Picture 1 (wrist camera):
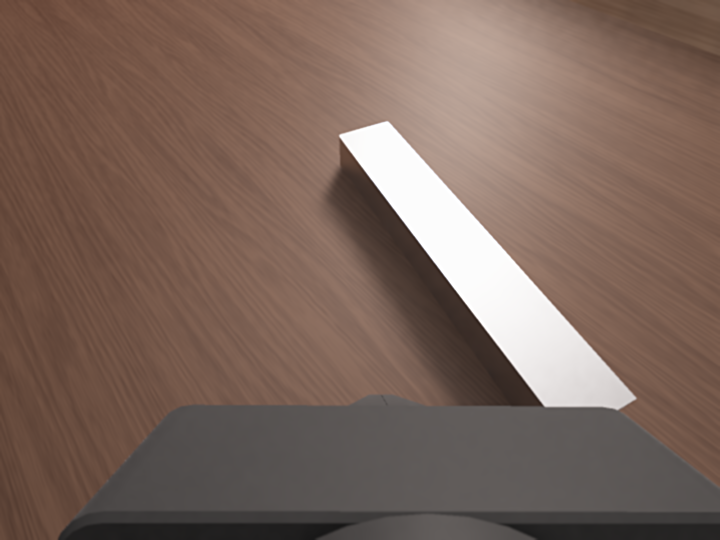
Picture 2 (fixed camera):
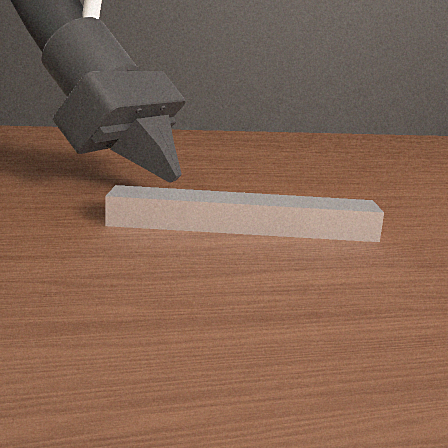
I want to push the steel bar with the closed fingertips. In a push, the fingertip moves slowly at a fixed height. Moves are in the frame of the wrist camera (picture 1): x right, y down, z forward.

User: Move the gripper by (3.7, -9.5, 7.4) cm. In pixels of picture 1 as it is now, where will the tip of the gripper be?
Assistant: (442, 184)

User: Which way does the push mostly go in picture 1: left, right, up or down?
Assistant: up

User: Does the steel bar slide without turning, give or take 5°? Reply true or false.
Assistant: false

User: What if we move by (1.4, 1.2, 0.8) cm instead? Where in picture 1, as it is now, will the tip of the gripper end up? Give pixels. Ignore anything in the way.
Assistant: (416, 431)

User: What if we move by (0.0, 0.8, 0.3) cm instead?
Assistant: (380, 423)

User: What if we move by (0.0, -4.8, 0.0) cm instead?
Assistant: (380, 273)

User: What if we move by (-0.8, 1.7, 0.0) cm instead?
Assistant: (358, 451)
